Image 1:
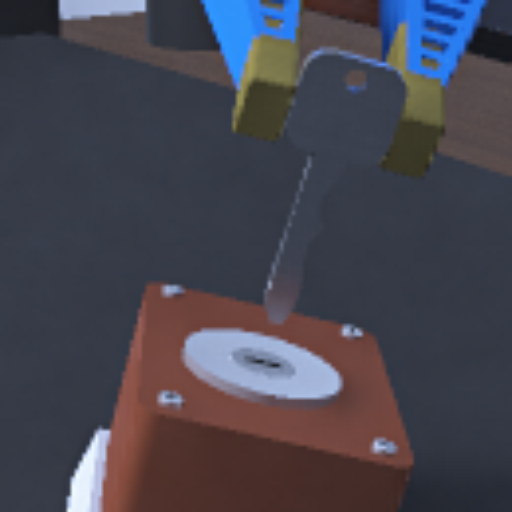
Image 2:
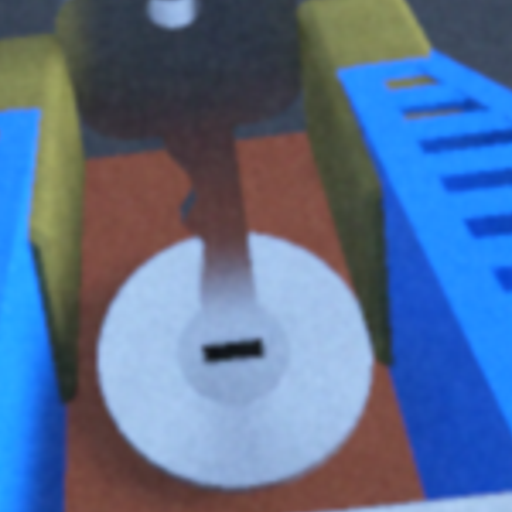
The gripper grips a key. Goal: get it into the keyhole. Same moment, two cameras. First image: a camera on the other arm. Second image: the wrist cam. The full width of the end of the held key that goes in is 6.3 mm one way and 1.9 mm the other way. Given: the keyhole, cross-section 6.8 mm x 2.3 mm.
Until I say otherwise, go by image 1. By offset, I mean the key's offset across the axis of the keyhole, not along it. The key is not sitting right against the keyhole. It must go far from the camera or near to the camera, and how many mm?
Near to the camera, by 1 mm.
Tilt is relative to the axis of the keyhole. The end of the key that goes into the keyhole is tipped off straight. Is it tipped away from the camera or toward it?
away
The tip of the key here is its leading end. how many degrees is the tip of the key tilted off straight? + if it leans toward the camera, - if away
-5°
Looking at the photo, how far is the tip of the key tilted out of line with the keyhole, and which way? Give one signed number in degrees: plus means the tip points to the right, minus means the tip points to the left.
-2°
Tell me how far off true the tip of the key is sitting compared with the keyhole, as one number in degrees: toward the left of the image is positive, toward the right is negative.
2°
